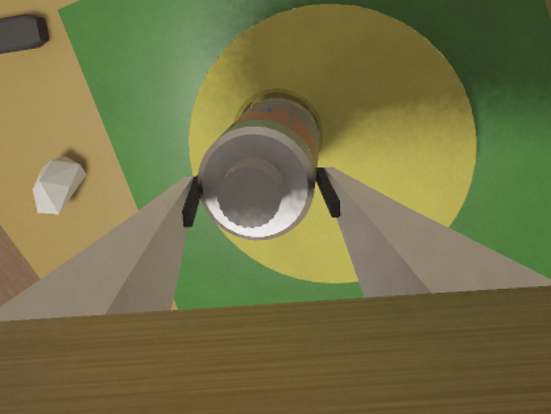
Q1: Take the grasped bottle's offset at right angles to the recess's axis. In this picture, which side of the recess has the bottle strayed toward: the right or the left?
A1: It has strayed toward the right.
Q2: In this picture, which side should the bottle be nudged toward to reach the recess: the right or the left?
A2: It should be nudged toward the left.
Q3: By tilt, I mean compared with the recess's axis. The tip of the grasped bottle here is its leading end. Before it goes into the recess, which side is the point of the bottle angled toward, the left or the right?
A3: It's angled toward the left.
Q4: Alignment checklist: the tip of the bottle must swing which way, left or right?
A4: right
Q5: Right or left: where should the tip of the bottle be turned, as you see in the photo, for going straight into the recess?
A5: right
